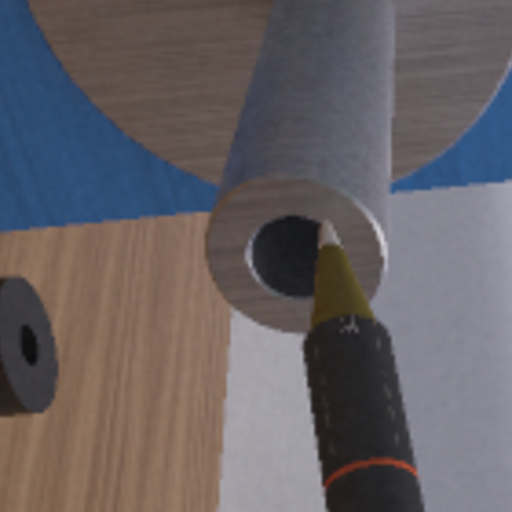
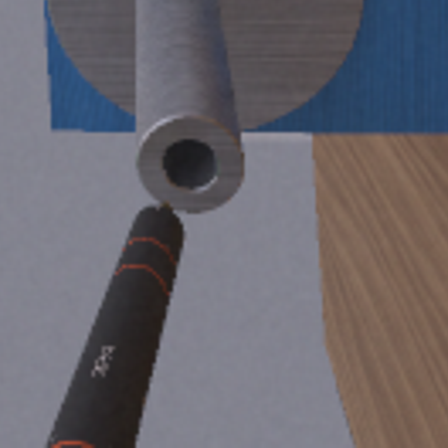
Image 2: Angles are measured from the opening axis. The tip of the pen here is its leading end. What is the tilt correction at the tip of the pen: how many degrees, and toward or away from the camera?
21° toward the camera

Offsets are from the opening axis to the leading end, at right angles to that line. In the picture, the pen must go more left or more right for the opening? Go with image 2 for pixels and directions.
More right

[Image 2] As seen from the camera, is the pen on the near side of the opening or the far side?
far

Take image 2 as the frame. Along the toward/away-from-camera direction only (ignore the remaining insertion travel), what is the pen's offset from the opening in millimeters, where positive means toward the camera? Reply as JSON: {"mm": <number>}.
{"mm": -4.8}

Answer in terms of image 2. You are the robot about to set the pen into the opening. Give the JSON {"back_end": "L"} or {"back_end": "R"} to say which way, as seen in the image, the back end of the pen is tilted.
{"back_end": "L"}

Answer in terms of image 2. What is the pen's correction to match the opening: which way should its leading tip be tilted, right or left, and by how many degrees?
Left, 6 degrees

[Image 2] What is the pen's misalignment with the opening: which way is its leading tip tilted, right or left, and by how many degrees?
Right, 6 degrees
